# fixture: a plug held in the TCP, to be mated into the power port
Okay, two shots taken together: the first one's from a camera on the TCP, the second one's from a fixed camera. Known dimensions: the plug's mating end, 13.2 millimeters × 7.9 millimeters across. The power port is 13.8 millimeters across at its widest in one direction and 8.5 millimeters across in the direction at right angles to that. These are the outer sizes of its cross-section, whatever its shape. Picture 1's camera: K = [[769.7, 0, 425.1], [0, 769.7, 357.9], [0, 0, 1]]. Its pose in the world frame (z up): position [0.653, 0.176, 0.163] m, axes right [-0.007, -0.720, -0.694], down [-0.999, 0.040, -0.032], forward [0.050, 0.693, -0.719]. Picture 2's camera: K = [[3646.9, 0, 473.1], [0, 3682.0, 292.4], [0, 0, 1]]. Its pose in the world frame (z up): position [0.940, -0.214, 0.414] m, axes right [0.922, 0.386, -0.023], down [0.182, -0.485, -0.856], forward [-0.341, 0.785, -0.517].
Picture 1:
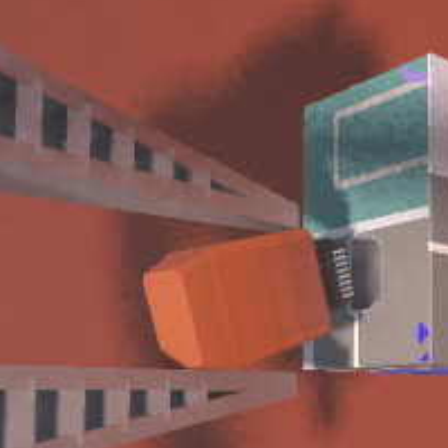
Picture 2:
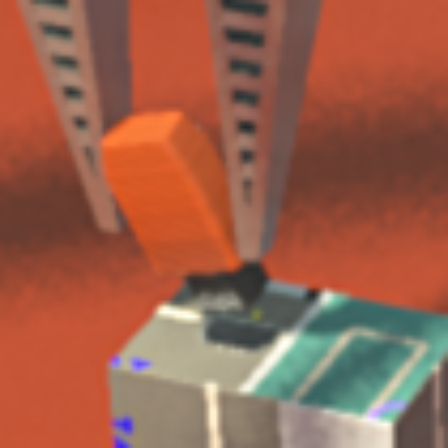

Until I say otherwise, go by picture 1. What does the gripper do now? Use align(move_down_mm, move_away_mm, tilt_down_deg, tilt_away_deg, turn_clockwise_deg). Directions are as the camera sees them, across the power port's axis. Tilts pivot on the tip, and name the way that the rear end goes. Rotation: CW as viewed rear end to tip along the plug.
align(-0.9, -0.1, -15, 16, -1)
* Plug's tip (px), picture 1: (333, 273)
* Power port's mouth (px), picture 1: (365, 273)
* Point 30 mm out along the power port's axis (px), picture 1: (228, 252)
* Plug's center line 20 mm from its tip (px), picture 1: (260, 294)
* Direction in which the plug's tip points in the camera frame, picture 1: [0.50, -0.26, 0.83]
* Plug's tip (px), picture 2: (233, 297)
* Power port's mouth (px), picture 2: (239, 335)
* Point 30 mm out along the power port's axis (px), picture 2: (229, 190)
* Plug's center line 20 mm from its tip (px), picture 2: (186, 211)
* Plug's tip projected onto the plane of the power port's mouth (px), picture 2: (235, 333)
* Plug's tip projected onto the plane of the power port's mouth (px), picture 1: (364, 278)
